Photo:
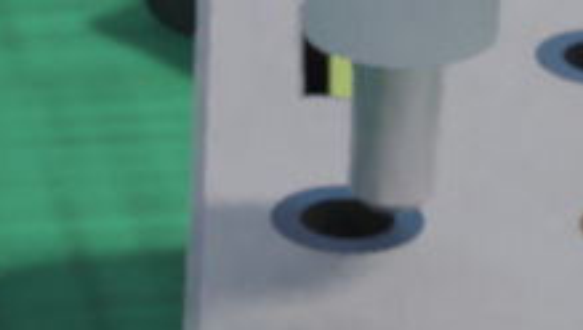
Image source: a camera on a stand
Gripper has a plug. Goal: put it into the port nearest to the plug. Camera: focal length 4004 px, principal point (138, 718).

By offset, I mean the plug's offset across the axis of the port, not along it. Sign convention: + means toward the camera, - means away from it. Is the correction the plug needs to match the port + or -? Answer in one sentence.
The correction is -.

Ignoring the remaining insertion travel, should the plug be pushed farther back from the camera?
Yes.

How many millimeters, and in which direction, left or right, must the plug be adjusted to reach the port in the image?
2.6 mm, left
